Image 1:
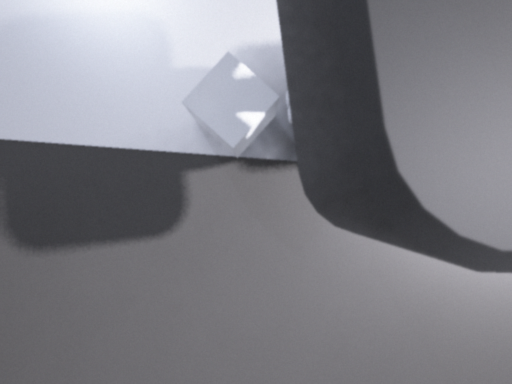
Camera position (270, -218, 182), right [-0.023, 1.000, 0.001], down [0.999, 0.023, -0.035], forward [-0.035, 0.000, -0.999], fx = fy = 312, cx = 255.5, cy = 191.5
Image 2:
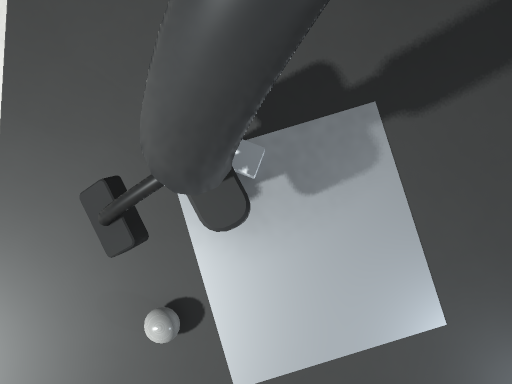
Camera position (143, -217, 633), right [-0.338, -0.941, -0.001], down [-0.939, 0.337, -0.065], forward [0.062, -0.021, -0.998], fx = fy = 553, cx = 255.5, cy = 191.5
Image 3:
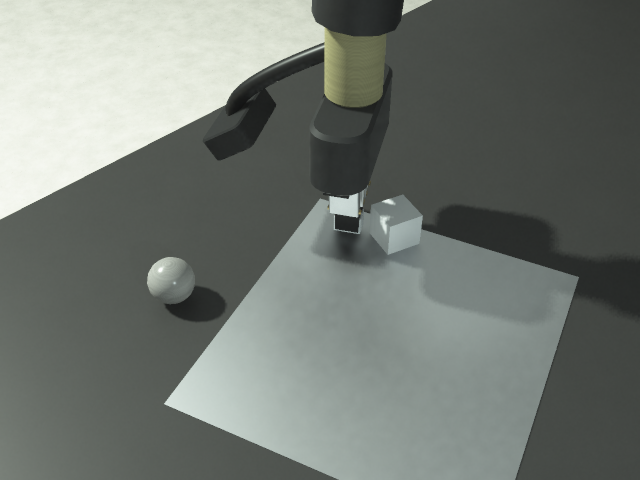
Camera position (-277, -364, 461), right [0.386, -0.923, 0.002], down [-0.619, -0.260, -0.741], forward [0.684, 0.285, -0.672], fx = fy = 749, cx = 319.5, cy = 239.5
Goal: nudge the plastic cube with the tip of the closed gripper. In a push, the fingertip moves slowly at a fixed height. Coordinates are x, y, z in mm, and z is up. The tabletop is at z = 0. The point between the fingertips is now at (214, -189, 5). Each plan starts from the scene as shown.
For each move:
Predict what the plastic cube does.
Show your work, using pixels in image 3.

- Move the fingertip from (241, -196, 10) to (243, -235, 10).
Center of mass: (395, 224)
Path: (365, 207) to (406, 216)
Looking along the push, its line passes 22 mm left of the center of mass.
Pushing on the left turns it clockwise.
Answer: It slides, and turns clockwise by about 40° (seen from above).

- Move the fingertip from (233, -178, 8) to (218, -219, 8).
Center of mass: (395, 224)
Path: (345, 209) to (381, 229)
Looking along the push, its line passes 6 mm right of the center of mass.
Pushing on the right turns it counterclockwise.
Answer: It slides, and turns counterclockwise by about 35° (seen from above).

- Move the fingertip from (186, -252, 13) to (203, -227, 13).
Center of mass: (395, 224)
Path: (405, 257) to (384, 238)
Looking along the push, its line passes 17 mm left of the center of mass.
Pushing on the left turns it clockwise.
Answer: It slides, and turns clockwise by about 40° (seen from above).
